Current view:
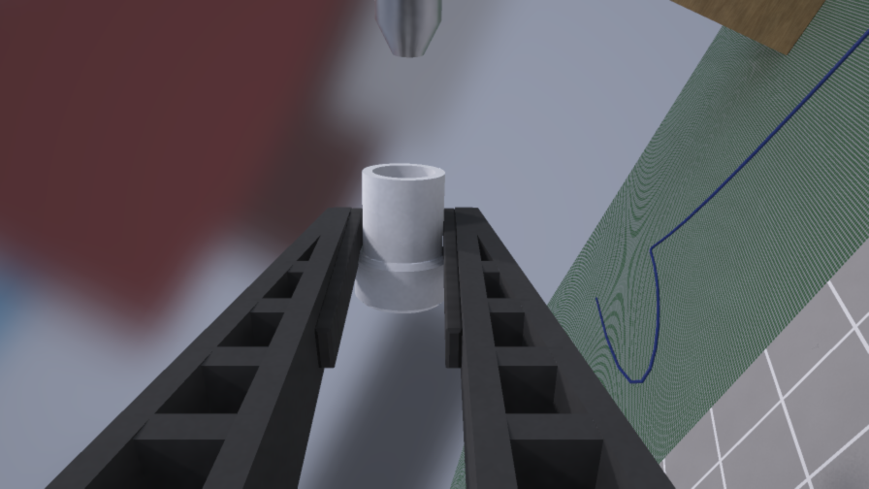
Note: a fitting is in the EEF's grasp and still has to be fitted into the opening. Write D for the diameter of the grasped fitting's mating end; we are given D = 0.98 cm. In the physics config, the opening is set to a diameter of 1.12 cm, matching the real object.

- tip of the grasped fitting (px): (408, 53)
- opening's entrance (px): (403, 171)
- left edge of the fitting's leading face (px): (392, 53)
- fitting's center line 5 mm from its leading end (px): (408, 19)
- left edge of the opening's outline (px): (372, 170)
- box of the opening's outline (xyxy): [372, 165, 435, 178]
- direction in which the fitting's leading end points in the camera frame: [-0.03, 0.86, 0.50]
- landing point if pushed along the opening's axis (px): (406, 183)
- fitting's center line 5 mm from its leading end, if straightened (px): (408, 18)
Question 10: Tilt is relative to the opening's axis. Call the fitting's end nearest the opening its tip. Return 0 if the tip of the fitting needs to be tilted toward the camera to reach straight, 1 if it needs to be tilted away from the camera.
0
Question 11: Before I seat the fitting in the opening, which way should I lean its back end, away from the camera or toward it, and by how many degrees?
Away from the camera, by 12 degrees.
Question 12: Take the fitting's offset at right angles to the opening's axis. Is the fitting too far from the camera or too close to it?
Too close to the camera, by 9.9 mm.
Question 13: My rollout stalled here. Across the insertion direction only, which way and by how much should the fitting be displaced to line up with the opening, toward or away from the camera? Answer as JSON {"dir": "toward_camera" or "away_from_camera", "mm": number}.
{"dir": "away_from_camera", "mm": 9.9}
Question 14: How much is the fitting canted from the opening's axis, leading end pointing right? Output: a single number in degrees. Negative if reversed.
1
